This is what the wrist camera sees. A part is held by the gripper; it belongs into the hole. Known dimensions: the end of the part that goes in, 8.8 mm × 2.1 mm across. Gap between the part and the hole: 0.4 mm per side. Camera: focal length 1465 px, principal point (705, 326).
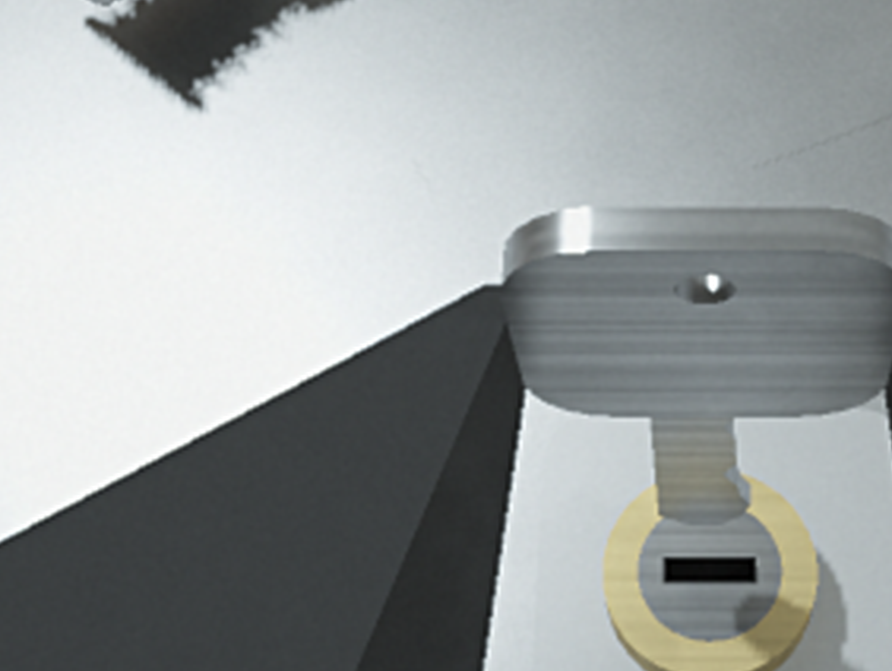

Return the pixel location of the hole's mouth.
(709, 569)
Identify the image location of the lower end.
(705, 515)
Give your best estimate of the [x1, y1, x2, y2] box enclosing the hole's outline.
[662, 556, 757, 583]
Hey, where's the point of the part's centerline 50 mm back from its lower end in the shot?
(705, 266)
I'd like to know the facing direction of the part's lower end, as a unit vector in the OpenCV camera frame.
[0.00, 0.44, 0.90]
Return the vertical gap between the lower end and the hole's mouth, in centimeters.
1.13 cm
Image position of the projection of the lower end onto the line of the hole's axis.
(710, 535)
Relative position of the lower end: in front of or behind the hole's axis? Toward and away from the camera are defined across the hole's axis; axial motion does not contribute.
behind
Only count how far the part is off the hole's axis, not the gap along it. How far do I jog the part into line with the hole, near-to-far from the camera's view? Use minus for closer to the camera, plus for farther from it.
-2.0 mm
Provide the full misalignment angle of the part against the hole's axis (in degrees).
0°
